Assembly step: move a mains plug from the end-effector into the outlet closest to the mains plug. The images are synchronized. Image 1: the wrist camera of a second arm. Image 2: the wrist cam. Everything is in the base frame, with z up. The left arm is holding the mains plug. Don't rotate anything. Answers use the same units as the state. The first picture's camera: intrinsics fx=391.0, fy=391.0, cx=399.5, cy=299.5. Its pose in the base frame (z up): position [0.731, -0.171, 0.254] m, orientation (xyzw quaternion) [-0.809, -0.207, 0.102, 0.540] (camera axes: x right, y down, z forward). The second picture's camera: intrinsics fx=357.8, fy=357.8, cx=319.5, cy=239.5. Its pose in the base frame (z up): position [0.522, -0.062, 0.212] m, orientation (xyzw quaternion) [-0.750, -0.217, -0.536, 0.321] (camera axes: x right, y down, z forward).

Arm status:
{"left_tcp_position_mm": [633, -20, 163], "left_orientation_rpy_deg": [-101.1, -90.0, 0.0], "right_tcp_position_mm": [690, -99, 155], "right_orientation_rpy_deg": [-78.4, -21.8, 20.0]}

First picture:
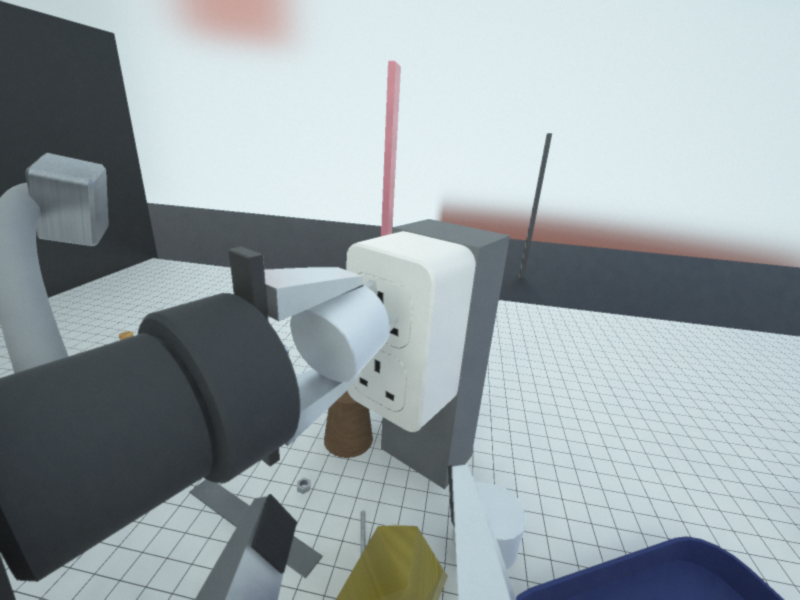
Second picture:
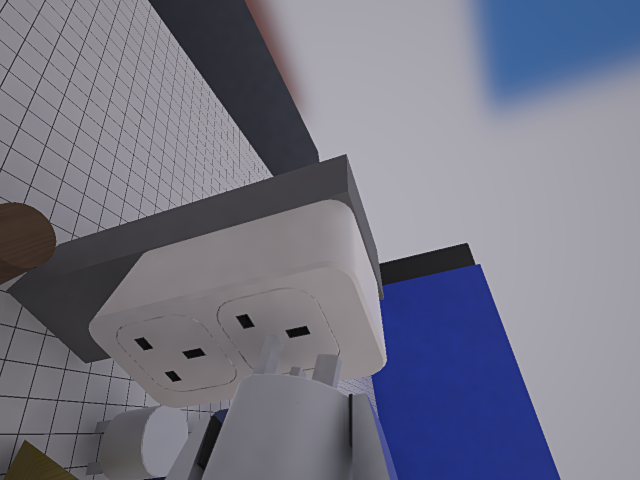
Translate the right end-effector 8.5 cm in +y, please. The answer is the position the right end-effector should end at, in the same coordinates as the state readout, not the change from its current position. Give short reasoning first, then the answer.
Now at [690, -99, 155]
Move by [0, 85, 0]
x: 690 + 0 = 690
y: -99 + 85 = -14
z: 155 + 0 = 155
=> [690, -14, 155]
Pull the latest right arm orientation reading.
[-78.4, -21.8, 20.0]
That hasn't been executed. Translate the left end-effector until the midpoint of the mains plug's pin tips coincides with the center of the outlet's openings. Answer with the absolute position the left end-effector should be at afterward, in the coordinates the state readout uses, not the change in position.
[631, -10, 151]
